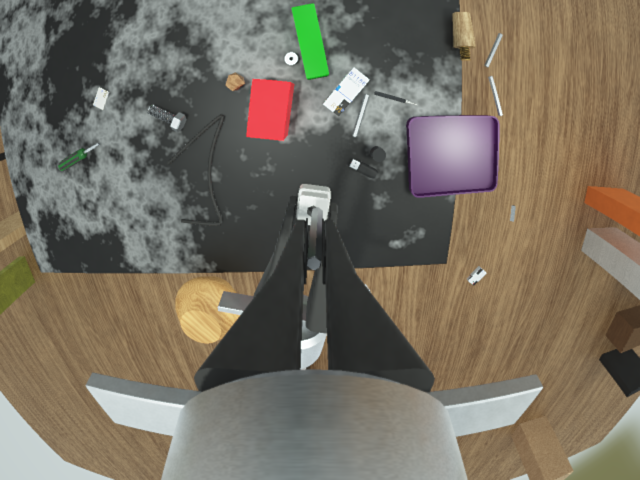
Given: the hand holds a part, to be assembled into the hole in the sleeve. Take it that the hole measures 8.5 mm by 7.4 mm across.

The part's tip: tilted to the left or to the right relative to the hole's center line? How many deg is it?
1.1° right
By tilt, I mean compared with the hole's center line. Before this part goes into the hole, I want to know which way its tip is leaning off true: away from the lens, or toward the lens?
Toward the lens
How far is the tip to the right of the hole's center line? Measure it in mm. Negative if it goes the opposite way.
3
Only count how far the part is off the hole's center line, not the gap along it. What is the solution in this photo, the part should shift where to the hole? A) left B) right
A
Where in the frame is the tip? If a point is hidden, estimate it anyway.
[317, 212]
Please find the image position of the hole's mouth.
[312, 211]
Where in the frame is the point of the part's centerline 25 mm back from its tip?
[316, 228]
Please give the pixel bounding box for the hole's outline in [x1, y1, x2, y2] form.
[306, 205, 318, 217]
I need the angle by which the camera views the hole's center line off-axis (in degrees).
19.7
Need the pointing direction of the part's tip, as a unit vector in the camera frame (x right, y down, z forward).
[0.02, -0.45, 0.89]
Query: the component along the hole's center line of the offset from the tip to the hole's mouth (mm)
0
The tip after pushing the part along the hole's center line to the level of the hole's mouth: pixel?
[317, 212]
